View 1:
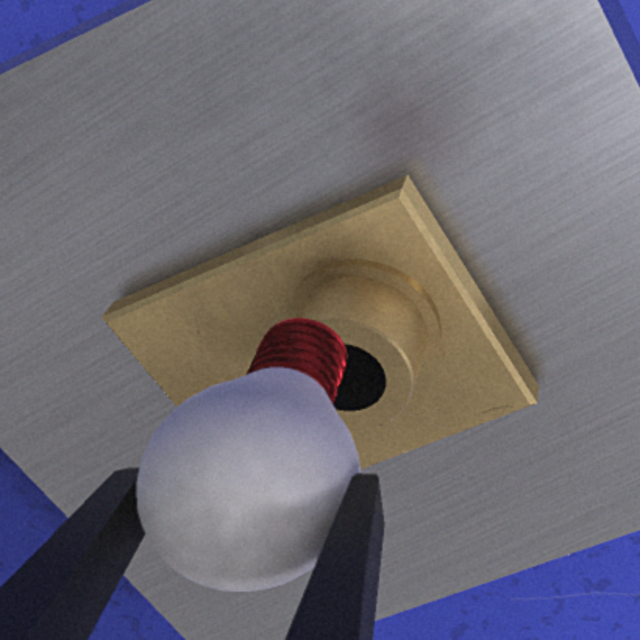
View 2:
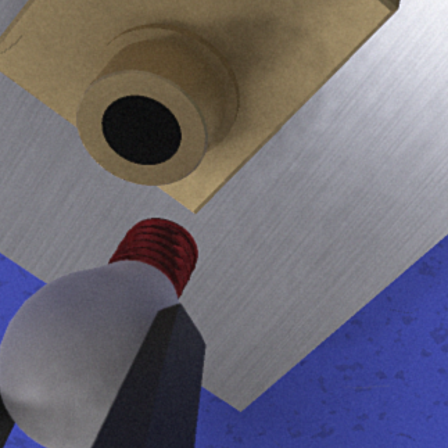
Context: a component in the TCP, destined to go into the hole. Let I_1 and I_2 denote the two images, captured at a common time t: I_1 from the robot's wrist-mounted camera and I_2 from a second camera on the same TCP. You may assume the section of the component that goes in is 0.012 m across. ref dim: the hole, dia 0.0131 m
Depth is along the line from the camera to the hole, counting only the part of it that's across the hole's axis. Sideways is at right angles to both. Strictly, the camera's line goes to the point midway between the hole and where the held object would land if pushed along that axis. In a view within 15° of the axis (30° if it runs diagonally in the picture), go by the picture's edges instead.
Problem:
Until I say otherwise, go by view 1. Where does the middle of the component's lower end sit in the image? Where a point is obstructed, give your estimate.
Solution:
(305, 350)
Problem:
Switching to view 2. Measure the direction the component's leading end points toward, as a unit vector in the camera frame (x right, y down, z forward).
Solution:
[0.06, -0.48, 0.87]
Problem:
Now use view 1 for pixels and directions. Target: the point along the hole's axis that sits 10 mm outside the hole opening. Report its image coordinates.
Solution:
(328, 417)
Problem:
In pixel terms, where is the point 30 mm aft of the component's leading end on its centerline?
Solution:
(244, 502)
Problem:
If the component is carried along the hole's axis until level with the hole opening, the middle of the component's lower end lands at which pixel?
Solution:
(330, 298)
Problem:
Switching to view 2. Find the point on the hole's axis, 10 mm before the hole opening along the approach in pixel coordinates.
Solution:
(121, 161)
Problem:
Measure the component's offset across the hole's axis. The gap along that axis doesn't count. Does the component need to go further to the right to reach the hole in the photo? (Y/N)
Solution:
N
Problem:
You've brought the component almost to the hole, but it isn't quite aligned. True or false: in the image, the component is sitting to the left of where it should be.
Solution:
False
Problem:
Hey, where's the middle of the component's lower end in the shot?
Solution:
(162, 247)
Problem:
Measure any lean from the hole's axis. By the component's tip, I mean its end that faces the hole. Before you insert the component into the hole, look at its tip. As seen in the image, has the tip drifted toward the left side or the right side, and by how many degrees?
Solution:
The right side, 2 degrees
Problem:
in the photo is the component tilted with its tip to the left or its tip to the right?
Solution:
right
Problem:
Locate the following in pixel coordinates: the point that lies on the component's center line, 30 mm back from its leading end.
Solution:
(88, 377)
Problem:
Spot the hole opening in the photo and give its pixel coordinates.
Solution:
(141, 130)
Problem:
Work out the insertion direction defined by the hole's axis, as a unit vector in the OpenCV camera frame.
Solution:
[0.02, -0.49, 0.87]
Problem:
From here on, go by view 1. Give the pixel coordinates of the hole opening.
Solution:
(344, 377)
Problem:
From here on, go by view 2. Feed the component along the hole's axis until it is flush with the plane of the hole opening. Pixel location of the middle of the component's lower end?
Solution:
(186, 200)
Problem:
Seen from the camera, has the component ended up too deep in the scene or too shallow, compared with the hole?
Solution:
Too deep
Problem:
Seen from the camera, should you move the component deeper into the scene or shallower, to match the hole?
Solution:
Shallower
